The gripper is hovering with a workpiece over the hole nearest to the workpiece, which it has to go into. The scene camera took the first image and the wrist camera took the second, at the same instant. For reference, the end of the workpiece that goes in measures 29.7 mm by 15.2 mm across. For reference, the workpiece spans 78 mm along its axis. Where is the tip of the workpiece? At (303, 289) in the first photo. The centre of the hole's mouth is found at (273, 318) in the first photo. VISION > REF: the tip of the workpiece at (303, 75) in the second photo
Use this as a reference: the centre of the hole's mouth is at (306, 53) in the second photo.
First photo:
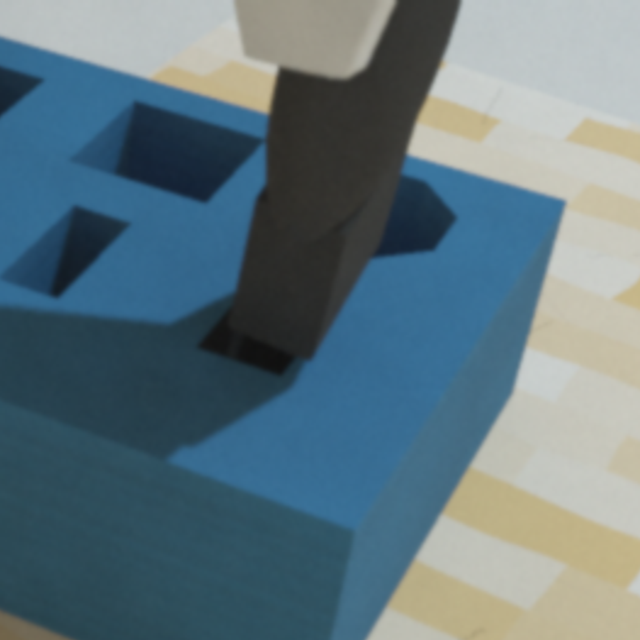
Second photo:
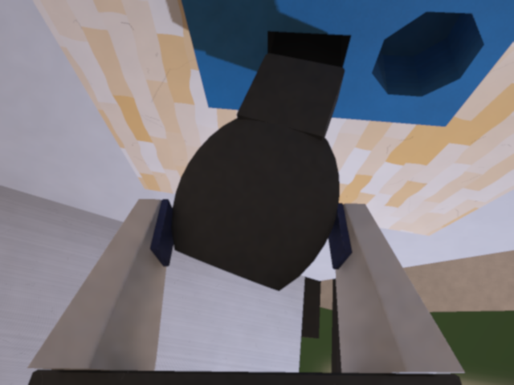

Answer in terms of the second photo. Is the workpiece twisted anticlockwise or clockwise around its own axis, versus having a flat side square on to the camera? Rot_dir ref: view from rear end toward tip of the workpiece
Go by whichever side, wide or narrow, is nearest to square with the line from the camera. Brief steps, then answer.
Across its tip, its midline runs from (269, 68) to (340, 83)
Square to the camera, that would run from (270, 61) to (337, 89)
So it's rolled about 14° anticlockwise
So: anticlockwise

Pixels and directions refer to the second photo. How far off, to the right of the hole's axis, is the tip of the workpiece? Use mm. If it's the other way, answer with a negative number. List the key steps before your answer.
Tip at (303, 75), hole at (306, 53)
Gap along the axis ≈ 7.4 mm
Pushed straight in, it lands at (305, 63)
Its miss has a component of 0.1 px to the left
Scale that way ≈ 2.56 px/mm
Offset = 0.1 / 2.56 = 0.0 mm
So: 0.0

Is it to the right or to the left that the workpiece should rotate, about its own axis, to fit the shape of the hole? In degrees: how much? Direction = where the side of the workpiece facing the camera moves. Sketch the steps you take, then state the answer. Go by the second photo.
Across its tip, its midline runs from (269, 68) to (340, 83)
Matched to the hole, that would run from (269, 67) to (339, 83)
So it's rolled about 1° to the left
So: right, 1°

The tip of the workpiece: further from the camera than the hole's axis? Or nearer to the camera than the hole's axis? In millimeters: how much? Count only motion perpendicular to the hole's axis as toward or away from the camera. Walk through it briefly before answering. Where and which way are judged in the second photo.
The second photo: tip at (303, 75), hole at (306, 53)
The first photo: tip at (303, 289), hole at (273, 318)
Let g be the gap along the axis, d the offset away from the second photo's camera, and s the offset to the right in the second photo
s ≈ -0.1 mm
In the second photo it looks 7.8 mm out along the axis: 0.55 g + 0.83 d = 7.8
In the first photo it looks 5.5 mm out along the axis: 0.84 g - 0.15 d + 0.52 s = 5.5
Solving: g = 7.4 mm, d = 4.5 mm
So: further, 4.5 mm

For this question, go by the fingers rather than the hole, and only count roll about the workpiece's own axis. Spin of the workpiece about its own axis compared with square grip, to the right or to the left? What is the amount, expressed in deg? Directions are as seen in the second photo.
left, 7°

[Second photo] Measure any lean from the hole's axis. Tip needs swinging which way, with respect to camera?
Away from the camera.

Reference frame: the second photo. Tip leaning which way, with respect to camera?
Toward the camera.
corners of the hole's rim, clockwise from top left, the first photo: (265, 265), (347, 291), (281, 376), (195, 347)
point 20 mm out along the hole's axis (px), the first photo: (290, 216)
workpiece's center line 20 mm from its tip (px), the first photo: (326, 203)
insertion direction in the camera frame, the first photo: [-0.04, 0.74, 0.67]
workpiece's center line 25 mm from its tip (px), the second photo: (283, 126)
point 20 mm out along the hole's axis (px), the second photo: (302, 88)
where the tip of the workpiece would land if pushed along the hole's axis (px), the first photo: (297, 326)

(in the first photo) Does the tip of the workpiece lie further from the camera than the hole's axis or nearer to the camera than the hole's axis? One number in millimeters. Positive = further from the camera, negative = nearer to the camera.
-1.3

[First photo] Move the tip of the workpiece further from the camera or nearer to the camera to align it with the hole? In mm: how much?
further, 1.3 mm

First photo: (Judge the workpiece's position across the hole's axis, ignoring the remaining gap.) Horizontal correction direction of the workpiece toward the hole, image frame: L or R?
L

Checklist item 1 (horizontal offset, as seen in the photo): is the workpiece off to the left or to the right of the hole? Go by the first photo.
Right
